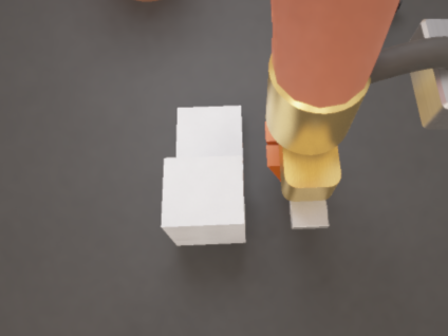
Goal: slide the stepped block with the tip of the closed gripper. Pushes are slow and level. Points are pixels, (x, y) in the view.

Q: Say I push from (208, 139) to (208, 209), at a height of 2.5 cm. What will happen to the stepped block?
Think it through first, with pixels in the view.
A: In the view, it goes mostly down.
The center of mass is at (208, 186).
The push's line passes through the center of mass.
Pushing down, through the center of mass, slides it with almost no turn.
Answer: It slides along with almost no turn.
